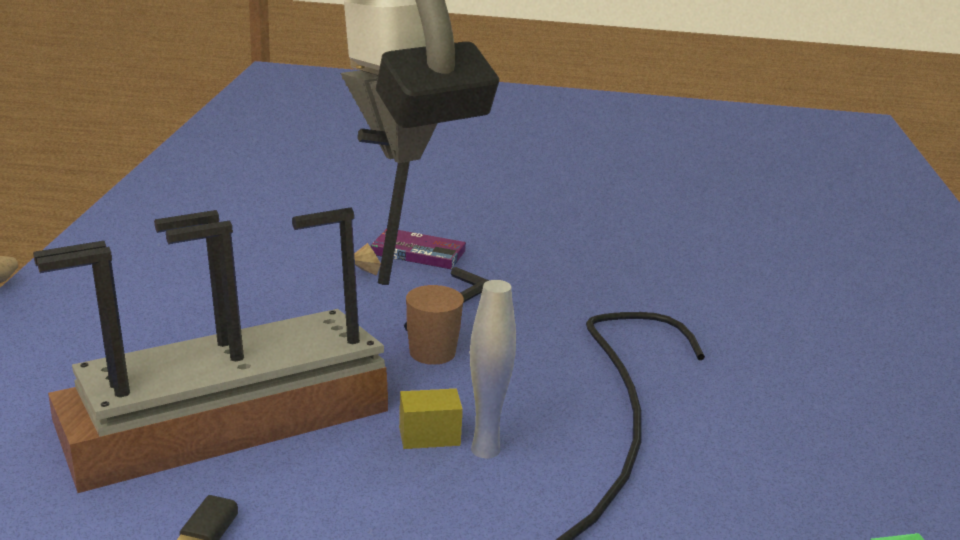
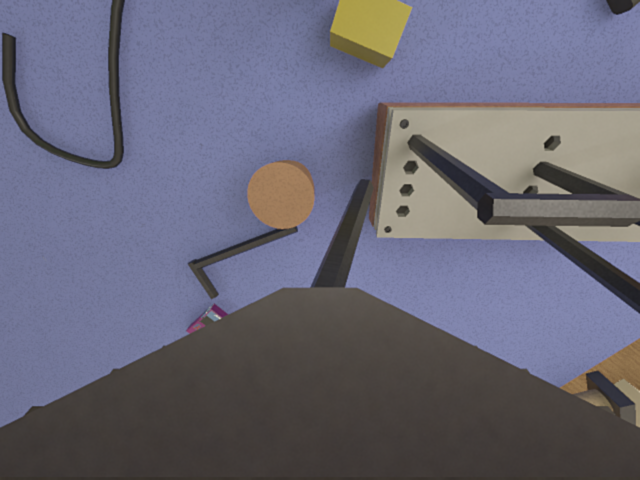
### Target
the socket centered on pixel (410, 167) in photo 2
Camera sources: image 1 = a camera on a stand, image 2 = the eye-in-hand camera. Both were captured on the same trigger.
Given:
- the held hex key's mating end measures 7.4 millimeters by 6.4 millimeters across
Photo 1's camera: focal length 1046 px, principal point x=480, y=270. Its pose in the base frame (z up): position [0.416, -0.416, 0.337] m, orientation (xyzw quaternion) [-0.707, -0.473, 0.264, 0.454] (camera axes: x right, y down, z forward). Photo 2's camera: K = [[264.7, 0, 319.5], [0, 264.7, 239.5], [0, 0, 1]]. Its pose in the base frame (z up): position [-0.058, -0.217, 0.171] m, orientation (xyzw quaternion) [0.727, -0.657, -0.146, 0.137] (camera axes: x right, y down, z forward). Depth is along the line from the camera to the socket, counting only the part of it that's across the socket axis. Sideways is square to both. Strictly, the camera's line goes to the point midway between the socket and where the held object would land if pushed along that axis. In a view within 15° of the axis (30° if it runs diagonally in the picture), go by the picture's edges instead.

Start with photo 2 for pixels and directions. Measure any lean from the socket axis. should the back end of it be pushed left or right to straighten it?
right

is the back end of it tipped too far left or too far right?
left

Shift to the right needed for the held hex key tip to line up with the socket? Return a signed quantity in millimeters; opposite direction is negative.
+20.8
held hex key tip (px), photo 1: x=383, y=283
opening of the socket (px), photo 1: x=345, y=334
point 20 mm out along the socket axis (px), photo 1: x=343, y=301
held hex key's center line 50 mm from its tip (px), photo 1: x=397, y=197
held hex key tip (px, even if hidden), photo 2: x=364, y=186
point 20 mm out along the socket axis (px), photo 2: x=423, y=181
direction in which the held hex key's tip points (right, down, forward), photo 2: [0.27, -0.52, 0.81]
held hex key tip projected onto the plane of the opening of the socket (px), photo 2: x=359, y=168
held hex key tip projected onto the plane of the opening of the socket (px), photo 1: x=385, y=325
